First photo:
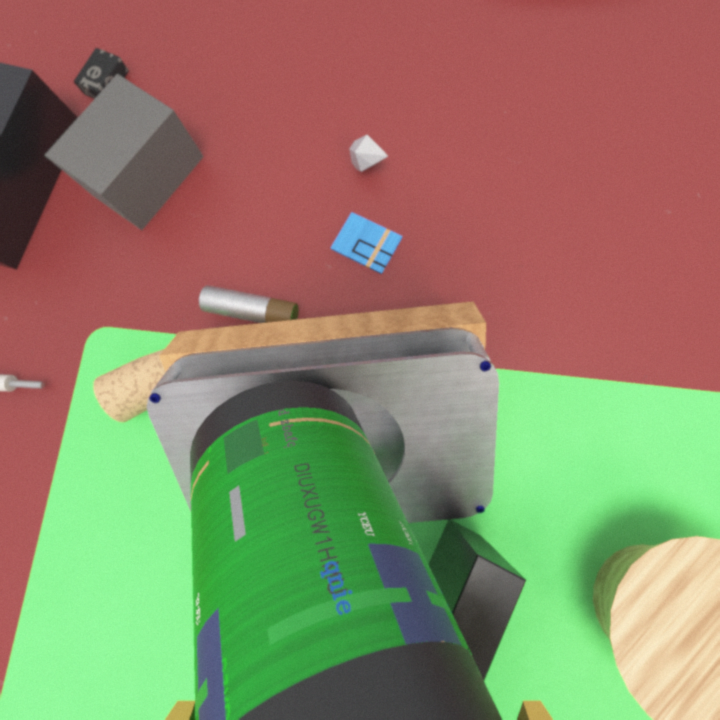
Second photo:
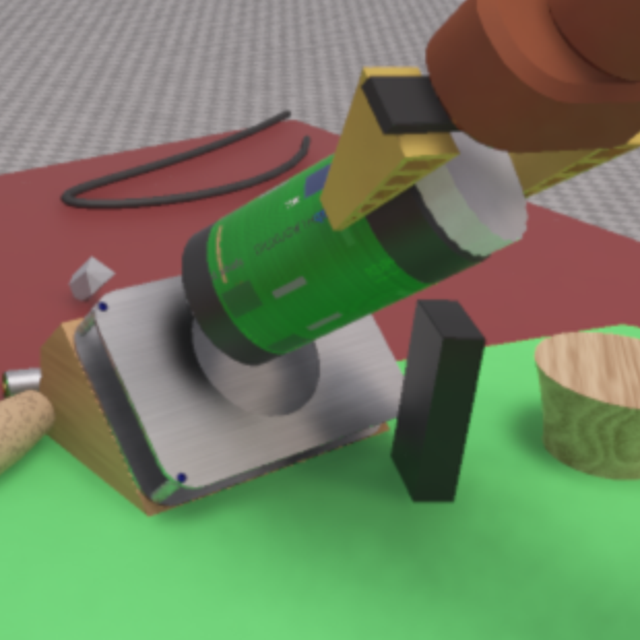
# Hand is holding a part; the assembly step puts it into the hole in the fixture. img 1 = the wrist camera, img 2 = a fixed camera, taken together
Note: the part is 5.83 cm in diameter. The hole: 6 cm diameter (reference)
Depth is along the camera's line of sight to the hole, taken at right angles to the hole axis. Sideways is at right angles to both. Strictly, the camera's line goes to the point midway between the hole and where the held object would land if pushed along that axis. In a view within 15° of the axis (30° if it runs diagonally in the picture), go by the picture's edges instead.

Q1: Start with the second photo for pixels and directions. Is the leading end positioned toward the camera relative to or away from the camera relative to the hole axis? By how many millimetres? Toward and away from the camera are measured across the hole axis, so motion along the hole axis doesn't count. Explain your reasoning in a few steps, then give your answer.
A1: The second photo: leading end at [228, 299], hole at [257, 348]
The first photo: leading end at [278, 445], hole at [330, 451]
Let g be the gap along the axis, d the offset away from the second photo's camera, and s the offset downward in the second photo
s ≈ -22.5 mm
In the second photo it looks 4.2 mm out along the axis: 0.66 g + 0.75 d + 0.02 s = 4.2
In the first photo it looks -0.9 mm out along the axis: 0.66 g - 0.41 d + 0.63 s = -0.9
Solving: g = 15.5 mm, d = -7.4 mm
Answer: toward, 7.4 mm
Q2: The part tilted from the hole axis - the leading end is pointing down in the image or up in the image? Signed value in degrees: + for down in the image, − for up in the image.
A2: -13
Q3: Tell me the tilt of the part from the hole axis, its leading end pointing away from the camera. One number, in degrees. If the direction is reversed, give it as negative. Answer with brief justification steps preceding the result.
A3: Leading end at [228, 299]
50 mm back along its center line: [328, 247]
If it were straight, that would be at [295, 236]
The difference has a component of 22.6 px away from the camera
At about 1.91 px/mm, that's 22.6 / 1.91 = 11.8 mm
Its rear end leans asin(11.8 / 50) = 14° that way, so its leading end points toward the camera
Answer: -14
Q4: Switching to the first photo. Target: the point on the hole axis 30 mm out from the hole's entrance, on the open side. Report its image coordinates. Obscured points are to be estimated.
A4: [325, 509]
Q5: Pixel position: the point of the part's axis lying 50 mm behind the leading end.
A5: [310, 575]
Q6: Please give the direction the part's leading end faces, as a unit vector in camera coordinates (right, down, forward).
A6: [-0.32, -0.55, 0.77]
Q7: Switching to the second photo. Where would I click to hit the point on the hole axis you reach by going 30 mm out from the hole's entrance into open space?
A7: [296, 315]
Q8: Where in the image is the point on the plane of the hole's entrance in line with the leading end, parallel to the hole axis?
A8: [210, 316]
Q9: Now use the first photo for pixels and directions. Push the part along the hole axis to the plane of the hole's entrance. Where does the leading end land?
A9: [285, 418]
